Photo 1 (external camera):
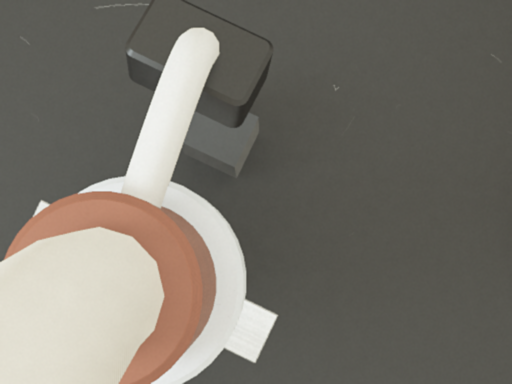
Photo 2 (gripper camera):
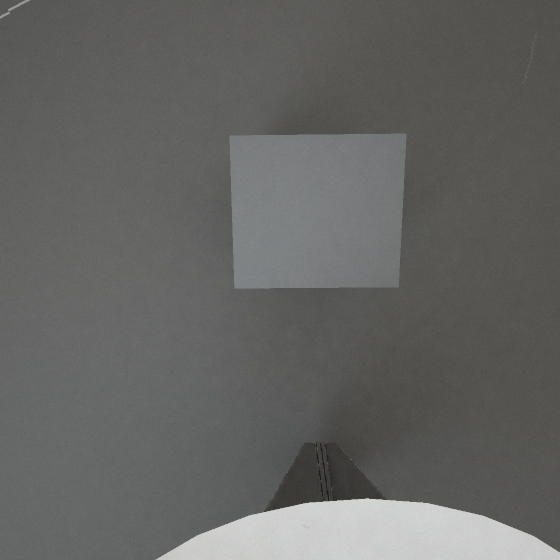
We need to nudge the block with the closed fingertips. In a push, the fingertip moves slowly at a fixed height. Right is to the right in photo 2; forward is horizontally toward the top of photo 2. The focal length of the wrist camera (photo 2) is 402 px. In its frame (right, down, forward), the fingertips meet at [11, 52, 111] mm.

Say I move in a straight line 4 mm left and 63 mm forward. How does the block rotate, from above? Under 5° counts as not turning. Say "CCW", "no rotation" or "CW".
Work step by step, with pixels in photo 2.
The push goes from [319, 468] to [307, 242].
In photo 2, it goes mostly up.
The center of mass is at [310, 210]. Projected to the push's height, it's at [306, 209].
The push's line passes through the center of mass.
Pushing up, through the center of mass, slides it with almost no turn.
Answer: no rotation

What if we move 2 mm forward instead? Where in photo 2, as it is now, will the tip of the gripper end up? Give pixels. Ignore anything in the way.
[319, 462]
